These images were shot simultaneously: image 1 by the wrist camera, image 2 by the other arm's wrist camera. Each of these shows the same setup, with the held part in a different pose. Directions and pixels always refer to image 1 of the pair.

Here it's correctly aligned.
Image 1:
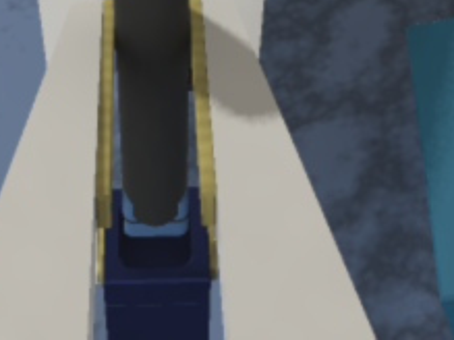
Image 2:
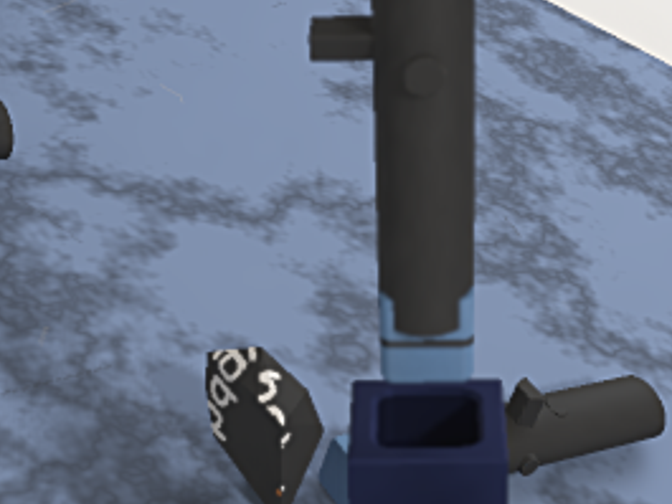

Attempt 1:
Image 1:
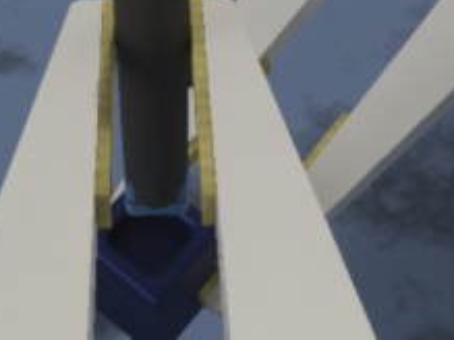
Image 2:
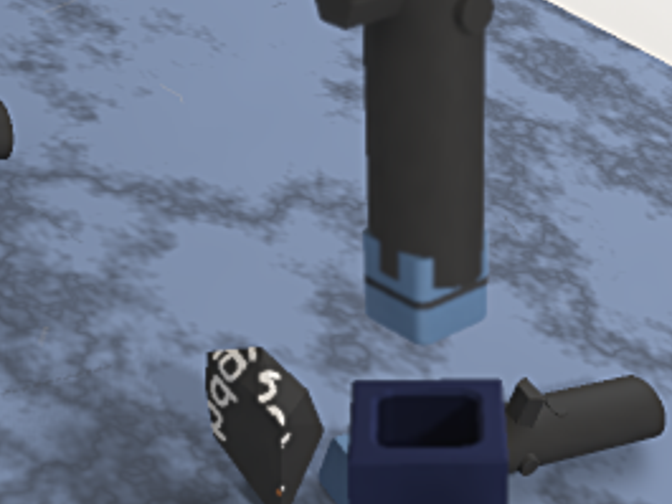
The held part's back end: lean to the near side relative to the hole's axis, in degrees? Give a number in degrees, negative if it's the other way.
0
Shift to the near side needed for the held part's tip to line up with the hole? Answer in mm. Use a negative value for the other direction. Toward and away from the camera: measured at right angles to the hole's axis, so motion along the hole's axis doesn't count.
+1.3
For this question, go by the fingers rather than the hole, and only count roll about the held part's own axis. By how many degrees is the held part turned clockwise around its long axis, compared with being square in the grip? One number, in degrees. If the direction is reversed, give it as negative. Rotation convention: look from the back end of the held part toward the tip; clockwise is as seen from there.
0
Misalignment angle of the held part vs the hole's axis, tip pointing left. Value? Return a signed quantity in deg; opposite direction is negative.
0
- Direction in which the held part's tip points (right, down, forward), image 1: [0.00, 0.64, 0.77]
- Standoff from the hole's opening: 12.3 mm

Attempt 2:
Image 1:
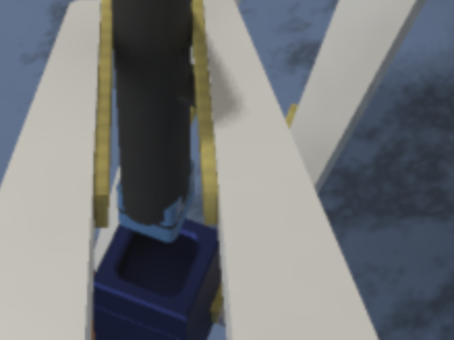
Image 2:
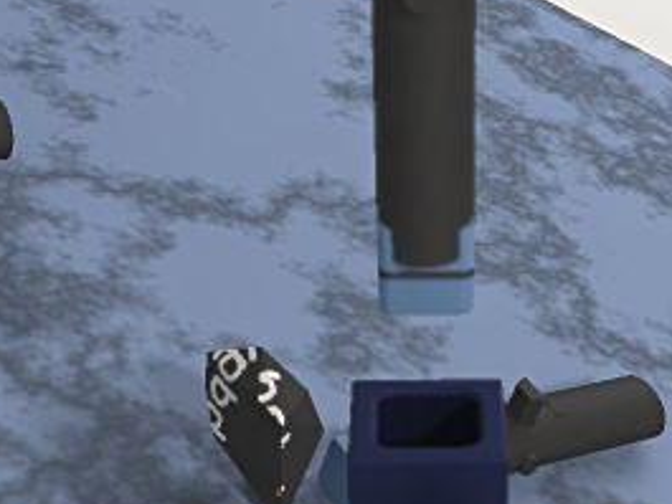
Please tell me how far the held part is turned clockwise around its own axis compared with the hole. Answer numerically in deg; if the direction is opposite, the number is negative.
0
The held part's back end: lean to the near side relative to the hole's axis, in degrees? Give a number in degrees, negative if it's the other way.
0
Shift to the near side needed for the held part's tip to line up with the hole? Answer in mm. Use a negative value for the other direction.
-0.2
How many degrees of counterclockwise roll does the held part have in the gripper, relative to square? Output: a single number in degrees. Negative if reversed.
-24
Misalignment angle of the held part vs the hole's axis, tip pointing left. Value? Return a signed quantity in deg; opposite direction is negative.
0
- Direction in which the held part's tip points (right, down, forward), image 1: [0.00, 0.71, 0.70]
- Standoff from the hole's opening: 13.7 mm

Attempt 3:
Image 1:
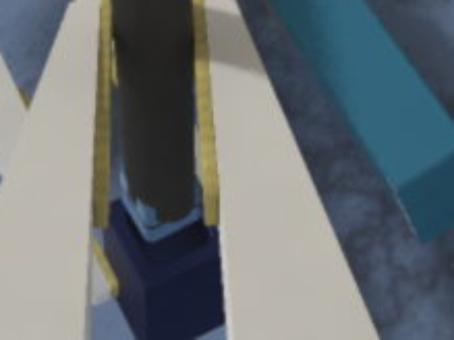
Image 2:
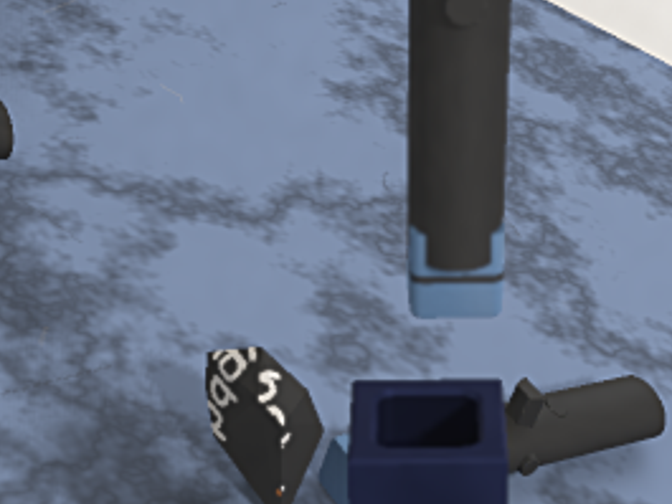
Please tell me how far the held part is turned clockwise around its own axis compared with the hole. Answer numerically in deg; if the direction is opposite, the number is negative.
-3
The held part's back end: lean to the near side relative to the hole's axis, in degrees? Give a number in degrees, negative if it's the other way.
0
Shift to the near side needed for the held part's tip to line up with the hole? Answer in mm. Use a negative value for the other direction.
-4.0
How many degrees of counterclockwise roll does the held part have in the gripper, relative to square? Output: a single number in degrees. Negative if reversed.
+28
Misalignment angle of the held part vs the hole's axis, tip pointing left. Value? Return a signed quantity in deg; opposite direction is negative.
-1
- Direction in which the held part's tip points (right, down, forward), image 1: [0.01, 0.70, 0.71]
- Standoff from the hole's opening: 11.7 mm
